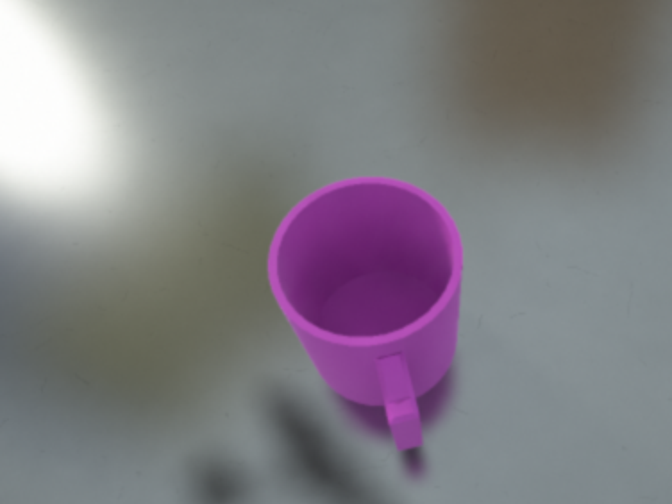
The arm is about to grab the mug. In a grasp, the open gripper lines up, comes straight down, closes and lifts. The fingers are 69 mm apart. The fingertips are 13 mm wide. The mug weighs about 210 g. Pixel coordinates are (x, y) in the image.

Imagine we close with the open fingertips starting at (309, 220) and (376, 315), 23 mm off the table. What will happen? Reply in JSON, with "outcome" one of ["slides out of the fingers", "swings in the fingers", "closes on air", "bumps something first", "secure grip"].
{"outcome": "secure grip"}
